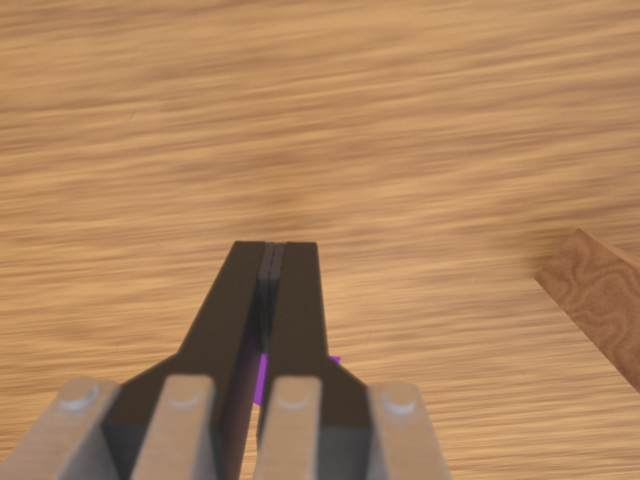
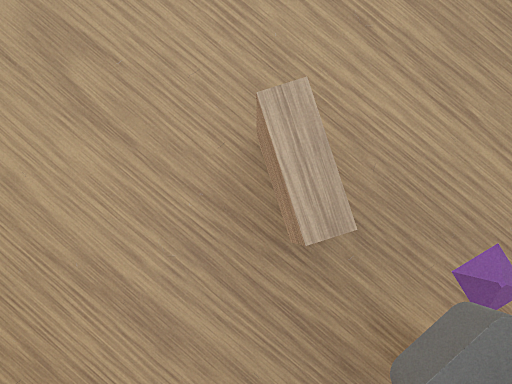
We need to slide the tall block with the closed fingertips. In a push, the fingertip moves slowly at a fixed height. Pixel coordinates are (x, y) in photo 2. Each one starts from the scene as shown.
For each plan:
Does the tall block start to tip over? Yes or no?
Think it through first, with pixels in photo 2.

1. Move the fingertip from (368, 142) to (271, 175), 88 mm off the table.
Center of mass: (297, 173)
The push is 88 mm up, and the edge of the base is 11 mm past the center of mass.
Tipping takes table friction over about 0.1, and most tables have more.
Answer: Yes

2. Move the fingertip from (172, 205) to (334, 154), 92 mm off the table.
Center of mass: (297, 173)
The push is 92 mm up, and the edge of the base is 11 mm past the center of mass.
Tipping takes table friction over about 0.1, and most tables have more.
Answer: Yes
